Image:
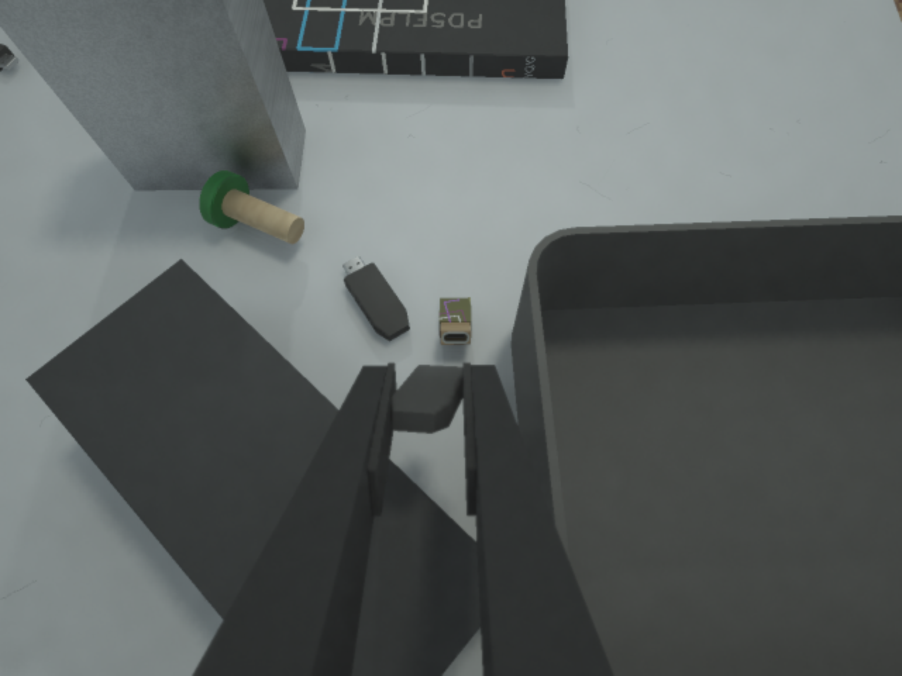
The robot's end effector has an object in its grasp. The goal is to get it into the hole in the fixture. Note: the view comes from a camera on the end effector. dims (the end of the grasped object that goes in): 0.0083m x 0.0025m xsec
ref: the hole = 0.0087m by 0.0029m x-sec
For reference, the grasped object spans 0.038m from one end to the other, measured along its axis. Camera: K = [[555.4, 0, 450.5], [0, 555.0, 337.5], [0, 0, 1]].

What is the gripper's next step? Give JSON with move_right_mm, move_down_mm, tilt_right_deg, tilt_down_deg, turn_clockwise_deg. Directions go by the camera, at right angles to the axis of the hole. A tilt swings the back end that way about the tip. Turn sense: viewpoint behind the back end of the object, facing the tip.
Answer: {"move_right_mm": 2.7, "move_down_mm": 2.3, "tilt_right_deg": 11, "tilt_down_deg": 0, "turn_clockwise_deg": 0}
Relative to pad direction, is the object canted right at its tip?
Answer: Yes
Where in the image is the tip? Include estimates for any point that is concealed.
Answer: (447, 369)
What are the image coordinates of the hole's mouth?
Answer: (455, 337)
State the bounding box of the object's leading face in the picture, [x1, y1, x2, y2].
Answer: [433, 365, 461, 374]
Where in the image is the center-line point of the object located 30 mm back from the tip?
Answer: (422, 408)
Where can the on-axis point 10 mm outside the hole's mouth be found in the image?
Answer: (455, 345)
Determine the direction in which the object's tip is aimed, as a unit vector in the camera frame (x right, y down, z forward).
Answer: [0.19, -0.25, 0.95]
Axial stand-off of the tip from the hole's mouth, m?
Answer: Unclear from nearly end-on: about 0.0360 to 0.0580 m. A side view would settle it.
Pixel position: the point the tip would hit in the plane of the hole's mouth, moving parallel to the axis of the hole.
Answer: (448, 331)
